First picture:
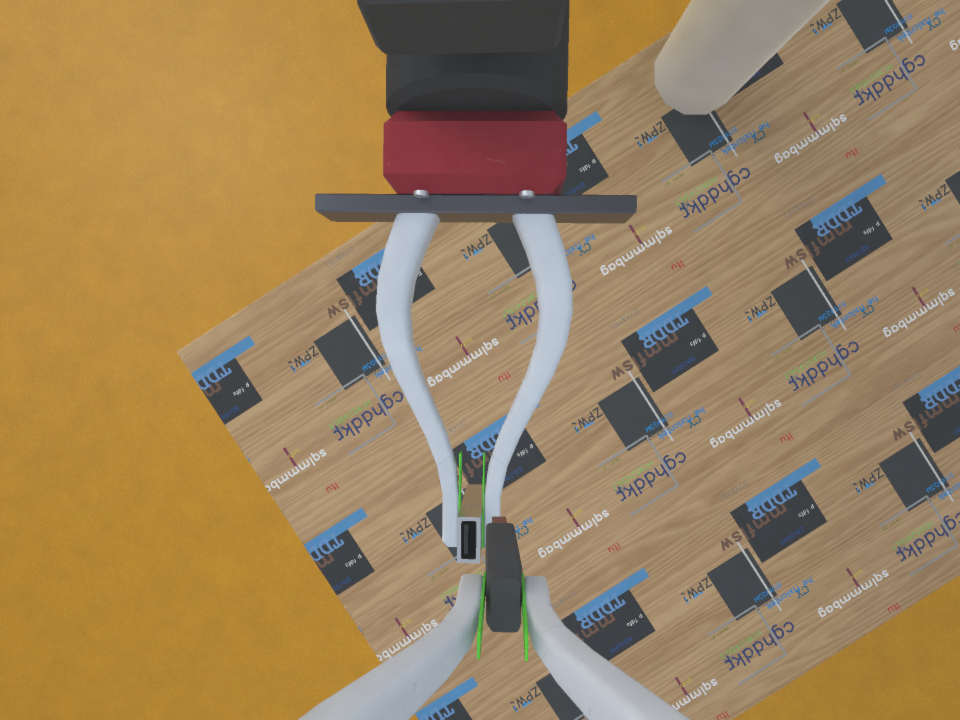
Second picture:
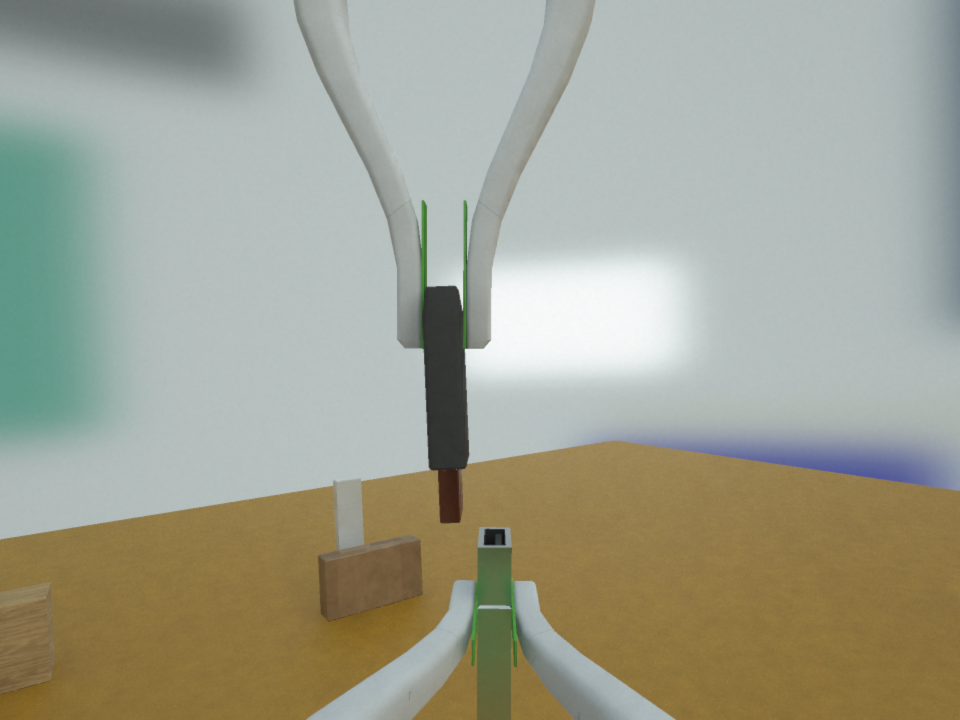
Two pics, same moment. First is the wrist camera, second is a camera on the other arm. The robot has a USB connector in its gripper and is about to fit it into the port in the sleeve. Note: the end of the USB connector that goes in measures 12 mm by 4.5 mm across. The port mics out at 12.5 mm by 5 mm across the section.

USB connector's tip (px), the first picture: (498, 535)
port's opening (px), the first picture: (468, 540)
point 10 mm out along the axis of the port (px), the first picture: (466, 550)
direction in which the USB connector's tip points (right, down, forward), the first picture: [0.00, -0.01, 1.00]
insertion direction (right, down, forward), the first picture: [0.04, -0.03, 1.00]
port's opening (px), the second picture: (494, 536)
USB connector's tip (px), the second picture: (452, 515)
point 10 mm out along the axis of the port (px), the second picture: (494, 494)
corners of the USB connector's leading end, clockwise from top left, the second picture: (444, 508), (463, 507), (460, 523), (439, 523)
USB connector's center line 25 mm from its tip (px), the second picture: (447, 406)
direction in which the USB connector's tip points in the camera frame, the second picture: [0.04, 1.00, 0.03]
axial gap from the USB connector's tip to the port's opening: 6 mm
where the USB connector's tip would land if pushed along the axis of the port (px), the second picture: (452, 541)
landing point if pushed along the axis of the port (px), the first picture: (498, 529)
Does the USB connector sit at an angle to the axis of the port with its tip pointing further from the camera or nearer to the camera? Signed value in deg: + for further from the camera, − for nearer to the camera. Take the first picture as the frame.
1
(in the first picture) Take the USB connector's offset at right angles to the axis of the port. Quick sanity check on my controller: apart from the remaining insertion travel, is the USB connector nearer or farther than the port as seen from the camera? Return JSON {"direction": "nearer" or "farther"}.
{"direction": "nearer"}
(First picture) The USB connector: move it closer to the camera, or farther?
Farther
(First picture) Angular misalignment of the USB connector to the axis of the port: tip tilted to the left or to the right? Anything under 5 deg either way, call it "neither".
neither
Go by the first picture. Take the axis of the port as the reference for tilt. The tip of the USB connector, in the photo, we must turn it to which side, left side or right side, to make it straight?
right
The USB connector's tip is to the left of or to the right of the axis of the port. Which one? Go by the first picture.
right
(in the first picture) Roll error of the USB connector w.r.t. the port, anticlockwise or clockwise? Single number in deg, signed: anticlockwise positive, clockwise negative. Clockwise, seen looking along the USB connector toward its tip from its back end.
0
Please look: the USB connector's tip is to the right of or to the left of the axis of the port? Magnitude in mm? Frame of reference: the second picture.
10 mm left
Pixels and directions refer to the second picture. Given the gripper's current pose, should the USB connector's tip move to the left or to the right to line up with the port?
right
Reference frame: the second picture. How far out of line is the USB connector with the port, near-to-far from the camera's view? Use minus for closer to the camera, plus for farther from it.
-3 mm
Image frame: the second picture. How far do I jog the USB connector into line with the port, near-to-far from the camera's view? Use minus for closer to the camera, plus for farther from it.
+3 mm
